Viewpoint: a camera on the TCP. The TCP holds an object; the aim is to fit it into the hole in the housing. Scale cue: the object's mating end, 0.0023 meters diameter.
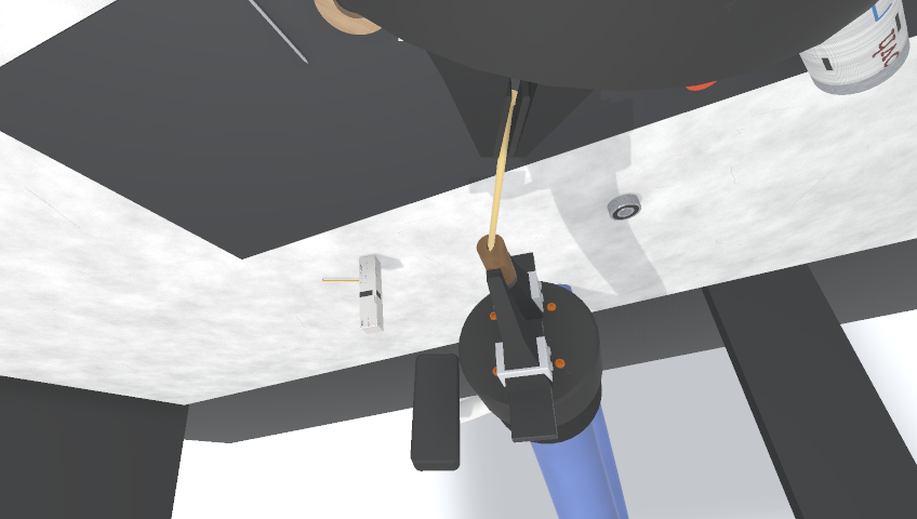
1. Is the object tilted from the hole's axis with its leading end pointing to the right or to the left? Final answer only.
left
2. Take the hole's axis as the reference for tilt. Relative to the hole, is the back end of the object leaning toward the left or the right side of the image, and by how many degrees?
Toward the right side, 17 degrees
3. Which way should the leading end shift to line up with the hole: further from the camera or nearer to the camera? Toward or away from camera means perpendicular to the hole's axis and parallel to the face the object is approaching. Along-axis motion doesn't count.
further
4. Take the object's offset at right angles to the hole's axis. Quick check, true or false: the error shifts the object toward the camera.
True
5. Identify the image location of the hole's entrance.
[490, 245]
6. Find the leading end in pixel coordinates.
[490, 250]
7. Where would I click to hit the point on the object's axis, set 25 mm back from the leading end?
[495, 207]
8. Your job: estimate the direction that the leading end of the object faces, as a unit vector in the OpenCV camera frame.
[-0.02, 0.56, 0.83]
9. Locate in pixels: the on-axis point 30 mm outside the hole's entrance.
[470, 198]
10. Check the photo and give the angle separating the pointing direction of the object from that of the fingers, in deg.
18
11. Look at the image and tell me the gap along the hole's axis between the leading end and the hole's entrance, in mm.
9.4
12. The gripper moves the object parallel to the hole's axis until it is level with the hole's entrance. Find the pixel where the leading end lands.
[495, 263]
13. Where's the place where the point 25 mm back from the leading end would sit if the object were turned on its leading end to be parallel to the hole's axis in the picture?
[472, 210]
